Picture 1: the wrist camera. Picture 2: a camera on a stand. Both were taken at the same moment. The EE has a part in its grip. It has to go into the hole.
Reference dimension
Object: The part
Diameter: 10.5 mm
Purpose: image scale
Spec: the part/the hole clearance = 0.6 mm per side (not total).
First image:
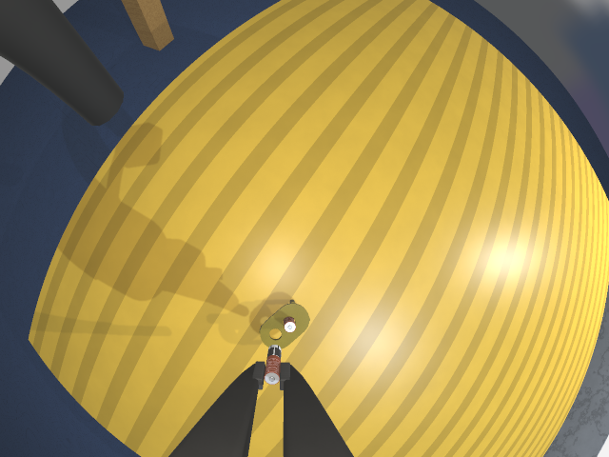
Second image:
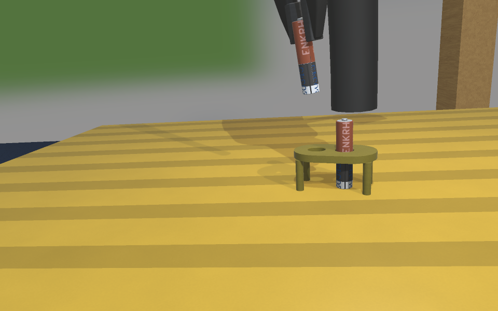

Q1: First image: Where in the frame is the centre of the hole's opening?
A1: (275, 334)
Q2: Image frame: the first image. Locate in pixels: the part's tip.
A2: (274, 350)
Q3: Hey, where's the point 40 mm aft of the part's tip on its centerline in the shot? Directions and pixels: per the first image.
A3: (272, 375)
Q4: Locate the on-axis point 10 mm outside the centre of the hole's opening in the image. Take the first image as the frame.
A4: (275, 337)
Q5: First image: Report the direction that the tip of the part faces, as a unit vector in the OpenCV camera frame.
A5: [-0.07, 0.03, 1.00]
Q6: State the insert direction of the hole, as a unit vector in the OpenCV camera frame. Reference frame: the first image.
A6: [-0.10, 0.16, 0.98]
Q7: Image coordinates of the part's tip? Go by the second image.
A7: (311, 92)
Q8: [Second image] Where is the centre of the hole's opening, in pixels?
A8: (316, 149)
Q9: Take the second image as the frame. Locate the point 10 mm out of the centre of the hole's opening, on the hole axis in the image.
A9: (316, 134)
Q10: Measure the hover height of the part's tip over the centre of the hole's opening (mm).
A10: 37.1 mm
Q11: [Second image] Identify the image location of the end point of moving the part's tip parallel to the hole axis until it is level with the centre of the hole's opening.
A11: (312, 150)
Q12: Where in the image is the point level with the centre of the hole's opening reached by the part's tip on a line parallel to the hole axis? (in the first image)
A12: (275, 337)
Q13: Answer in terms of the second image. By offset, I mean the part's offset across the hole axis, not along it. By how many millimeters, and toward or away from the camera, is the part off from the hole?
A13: 2.0 mm toward the camera.
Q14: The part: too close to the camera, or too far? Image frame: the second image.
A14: Too close
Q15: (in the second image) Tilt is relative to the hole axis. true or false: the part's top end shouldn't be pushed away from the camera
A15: false
